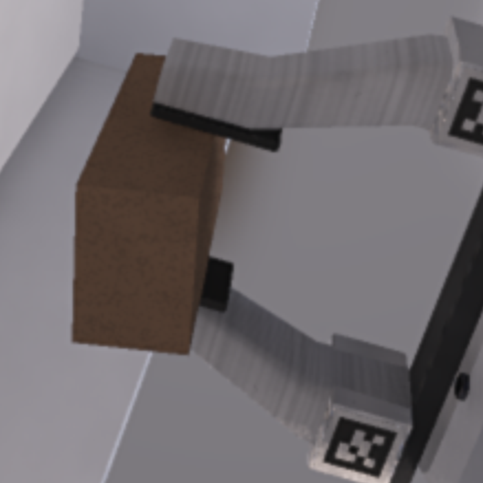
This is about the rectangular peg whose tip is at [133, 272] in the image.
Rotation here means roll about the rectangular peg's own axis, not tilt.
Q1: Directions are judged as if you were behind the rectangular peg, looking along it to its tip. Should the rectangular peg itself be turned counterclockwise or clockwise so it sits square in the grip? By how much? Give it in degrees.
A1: counterclockwise, 11°
